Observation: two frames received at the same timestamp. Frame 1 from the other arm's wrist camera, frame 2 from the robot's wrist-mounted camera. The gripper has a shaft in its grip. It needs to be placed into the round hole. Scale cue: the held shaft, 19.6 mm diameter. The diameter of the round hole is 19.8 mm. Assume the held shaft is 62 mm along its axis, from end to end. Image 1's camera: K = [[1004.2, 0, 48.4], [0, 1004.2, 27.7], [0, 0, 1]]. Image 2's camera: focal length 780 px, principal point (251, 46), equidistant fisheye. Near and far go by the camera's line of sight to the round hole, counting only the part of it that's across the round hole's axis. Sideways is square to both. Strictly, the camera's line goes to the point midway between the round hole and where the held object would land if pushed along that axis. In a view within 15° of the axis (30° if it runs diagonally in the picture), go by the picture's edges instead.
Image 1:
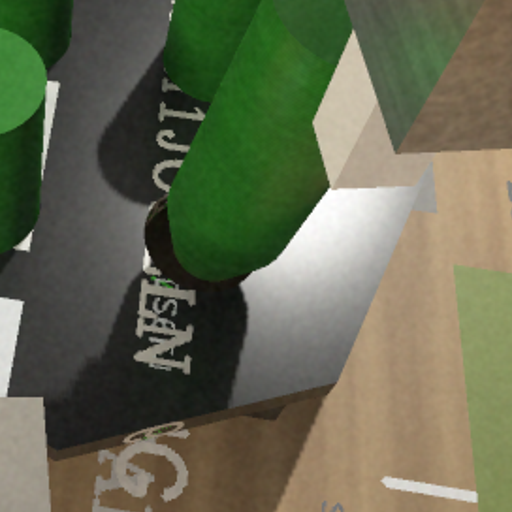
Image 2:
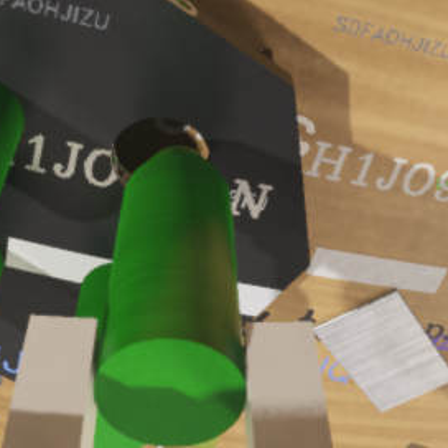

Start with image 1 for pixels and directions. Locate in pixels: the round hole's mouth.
(202, 237)
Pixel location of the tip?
(208, 247)
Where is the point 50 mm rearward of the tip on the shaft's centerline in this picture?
(316, 68)
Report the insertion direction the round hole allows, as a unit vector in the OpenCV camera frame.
[-0.03, 0.62, 0.78]
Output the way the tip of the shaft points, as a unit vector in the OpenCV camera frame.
[-0.15, 0.62, 0.77]
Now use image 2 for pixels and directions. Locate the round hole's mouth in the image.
(159, 160)
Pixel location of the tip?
(178, 172)
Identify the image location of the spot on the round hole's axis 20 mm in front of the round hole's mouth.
(155, 222)
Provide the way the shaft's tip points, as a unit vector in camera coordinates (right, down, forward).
[-0.06, -0.31, 0.95]
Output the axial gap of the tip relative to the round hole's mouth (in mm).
3.9 mm
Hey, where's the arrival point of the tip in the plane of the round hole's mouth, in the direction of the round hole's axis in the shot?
(179, 161)
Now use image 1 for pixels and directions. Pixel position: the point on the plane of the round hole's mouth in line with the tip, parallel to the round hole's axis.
(204, 258)
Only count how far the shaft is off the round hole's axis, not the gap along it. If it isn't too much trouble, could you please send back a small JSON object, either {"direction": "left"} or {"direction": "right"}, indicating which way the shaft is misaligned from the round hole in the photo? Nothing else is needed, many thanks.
{"direction": "right"}
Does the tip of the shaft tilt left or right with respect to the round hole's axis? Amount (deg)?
Left, 6 deg
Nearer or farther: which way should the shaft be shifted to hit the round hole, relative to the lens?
Farther
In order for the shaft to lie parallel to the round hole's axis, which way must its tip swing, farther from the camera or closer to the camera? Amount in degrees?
Farther, 3 deg
